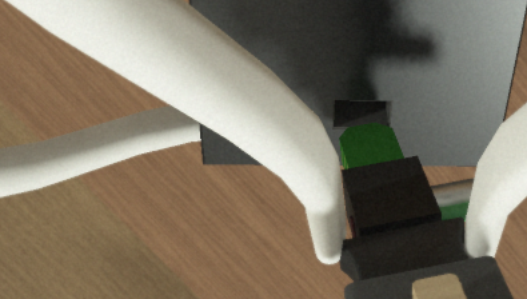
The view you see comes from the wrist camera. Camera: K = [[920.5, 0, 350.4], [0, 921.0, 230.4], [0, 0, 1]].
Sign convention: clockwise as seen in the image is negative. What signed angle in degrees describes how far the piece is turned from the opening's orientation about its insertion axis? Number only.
7

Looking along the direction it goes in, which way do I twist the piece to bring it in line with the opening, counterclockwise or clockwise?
Twist it 7° clockwise.

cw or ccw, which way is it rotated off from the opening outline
ccw

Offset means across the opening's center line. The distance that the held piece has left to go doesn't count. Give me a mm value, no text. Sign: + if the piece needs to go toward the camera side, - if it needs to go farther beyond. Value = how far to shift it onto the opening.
1.5

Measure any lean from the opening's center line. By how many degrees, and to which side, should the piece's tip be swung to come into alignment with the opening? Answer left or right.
9 degrees, right

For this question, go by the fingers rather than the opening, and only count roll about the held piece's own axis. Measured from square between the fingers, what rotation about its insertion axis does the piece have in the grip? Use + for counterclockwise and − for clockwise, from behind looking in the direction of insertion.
5°

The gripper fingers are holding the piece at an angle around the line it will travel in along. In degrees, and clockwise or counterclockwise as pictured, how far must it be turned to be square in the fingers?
5 degrees, clockwise

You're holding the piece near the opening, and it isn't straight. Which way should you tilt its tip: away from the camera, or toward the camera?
toward

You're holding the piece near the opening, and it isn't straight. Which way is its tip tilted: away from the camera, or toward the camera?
away
